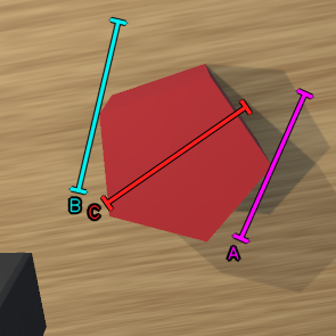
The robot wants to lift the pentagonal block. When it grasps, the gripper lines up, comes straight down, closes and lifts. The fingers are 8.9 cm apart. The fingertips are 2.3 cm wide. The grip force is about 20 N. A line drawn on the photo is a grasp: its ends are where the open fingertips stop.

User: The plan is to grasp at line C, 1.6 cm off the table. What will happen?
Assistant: It's held firmly, and lifts cleanly.
